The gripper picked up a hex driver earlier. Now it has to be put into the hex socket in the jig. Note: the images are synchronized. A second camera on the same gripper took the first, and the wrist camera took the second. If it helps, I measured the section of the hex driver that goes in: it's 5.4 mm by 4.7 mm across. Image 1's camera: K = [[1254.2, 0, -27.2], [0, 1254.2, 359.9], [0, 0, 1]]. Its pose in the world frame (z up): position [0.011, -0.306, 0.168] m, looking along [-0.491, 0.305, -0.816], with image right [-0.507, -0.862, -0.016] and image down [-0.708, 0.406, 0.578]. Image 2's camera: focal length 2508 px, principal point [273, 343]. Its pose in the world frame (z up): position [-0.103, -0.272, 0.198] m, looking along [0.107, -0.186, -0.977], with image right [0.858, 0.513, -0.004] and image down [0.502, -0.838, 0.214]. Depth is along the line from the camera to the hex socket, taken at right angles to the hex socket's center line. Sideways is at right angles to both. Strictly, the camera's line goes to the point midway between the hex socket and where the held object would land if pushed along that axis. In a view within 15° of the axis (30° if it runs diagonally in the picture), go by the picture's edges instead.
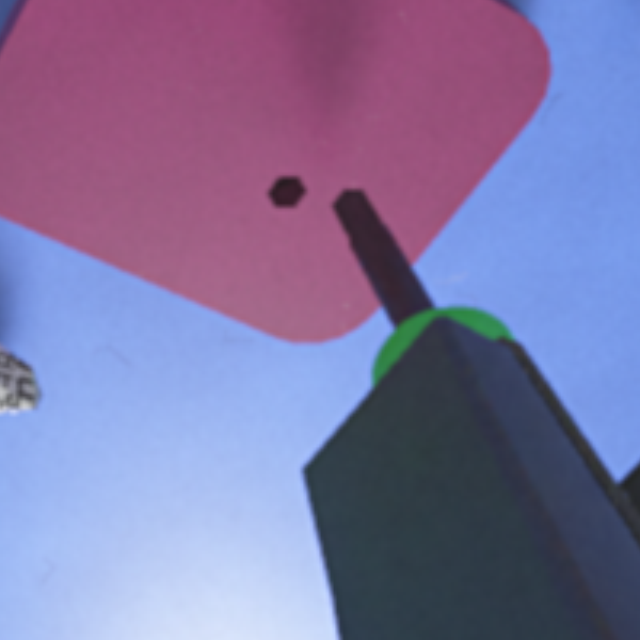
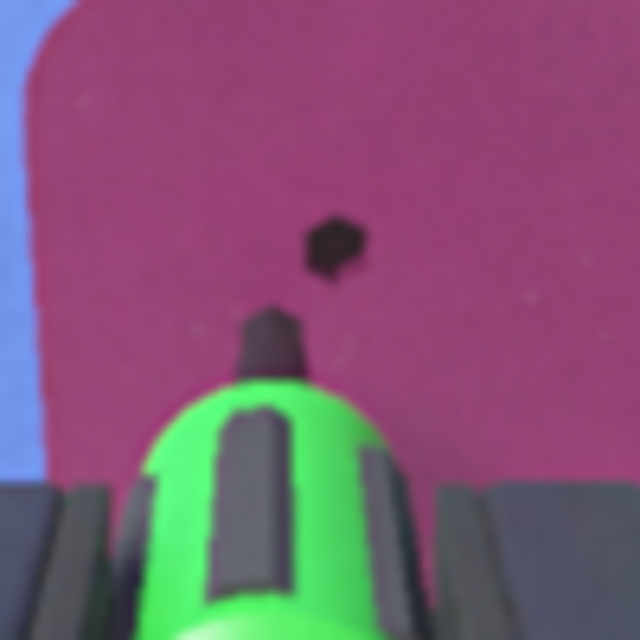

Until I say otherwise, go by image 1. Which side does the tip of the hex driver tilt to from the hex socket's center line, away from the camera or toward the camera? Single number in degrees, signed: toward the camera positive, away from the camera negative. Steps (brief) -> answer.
If it were straight, the hex driver would be seen about 32° from end-on
It's seen about 31° from end-on
Its back end leans 32 - 31 = 1° toward the camera, so its tip points away from the camera
=> -1

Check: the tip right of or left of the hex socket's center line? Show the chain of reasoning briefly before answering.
Tip at [350, 203], hex socket at [286, 192]
Gap along the axis ≈ 7.6 mm
Pushed straight in, it lands at [337, 178]
Its miss has a component of 52.0 px right
Scale that way ≈ 7.39 px/mm
Offset = 52.0 / 7.39 = 7.0 mm
=> Right

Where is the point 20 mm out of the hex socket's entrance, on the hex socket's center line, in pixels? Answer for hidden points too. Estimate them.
[316, 264]

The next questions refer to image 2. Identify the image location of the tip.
[272, 337]

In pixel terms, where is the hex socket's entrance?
[336, 250]

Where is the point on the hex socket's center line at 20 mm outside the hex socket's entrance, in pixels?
[342, 301]

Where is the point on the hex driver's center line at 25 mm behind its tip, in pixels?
[272, 435]

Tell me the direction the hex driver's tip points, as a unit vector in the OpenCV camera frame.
[0.00, -0.25, 0.97]

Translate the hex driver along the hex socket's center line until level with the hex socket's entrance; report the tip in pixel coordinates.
[272, 316]

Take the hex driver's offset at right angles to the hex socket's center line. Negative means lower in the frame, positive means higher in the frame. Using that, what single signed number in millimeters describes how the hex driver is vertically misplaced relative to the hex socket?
-5.2 mm

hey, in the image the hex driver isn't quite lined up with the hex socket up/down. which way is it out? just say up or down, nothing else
down

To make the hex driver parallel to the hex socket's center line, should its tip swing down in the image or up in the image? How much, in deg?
Down, 2°

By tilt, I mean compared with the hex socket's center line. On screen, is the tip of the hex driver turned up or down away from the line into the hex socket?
up
